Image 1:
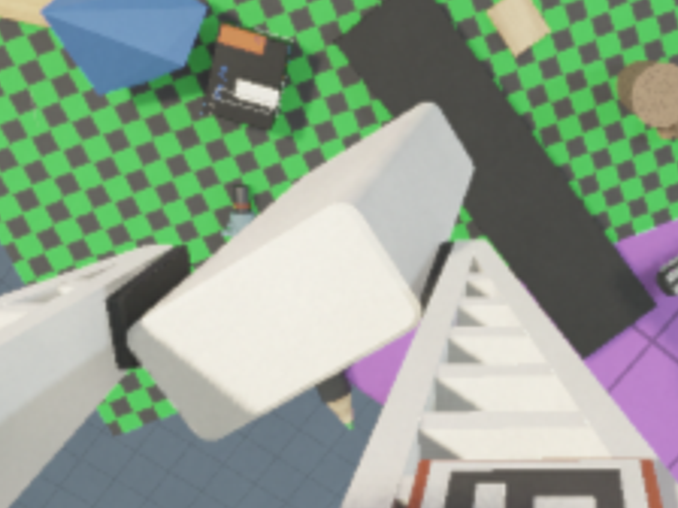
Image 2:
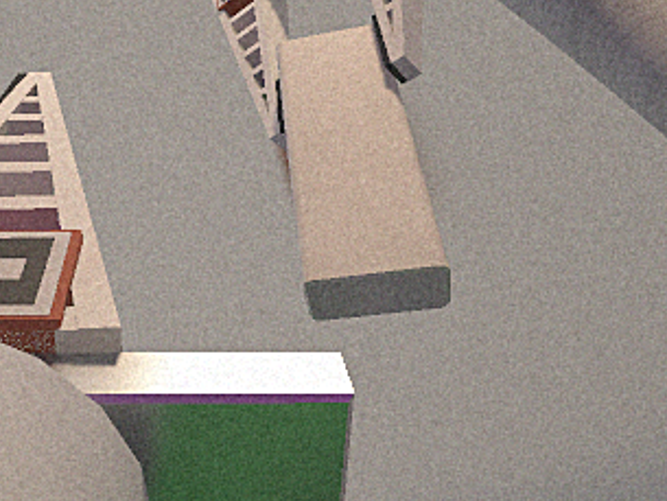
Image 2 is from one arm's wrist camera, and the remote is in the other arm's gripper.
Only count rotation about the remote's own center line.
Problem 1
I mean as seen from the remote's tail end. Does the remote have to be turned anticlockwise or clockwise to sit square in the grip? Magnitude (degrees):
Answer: Clockwise, 29°
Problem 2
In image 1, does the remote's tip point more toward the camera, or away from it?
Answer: Away
